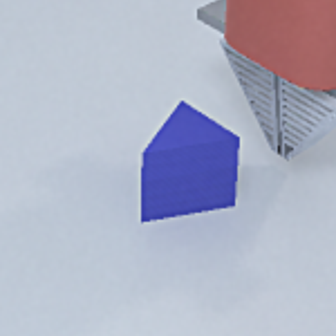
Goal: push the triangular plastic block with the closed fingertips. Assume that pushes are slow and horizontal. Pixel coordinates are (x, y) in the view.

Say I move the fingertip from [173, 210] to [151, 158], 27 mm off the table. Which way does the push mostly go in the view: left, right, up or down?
up

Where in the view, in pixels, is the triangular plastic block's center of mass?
[186, 164]

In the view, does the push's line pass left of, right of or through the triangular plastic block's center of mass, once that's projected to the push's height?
Left of it

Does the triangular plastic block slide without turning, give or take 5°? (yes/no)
no
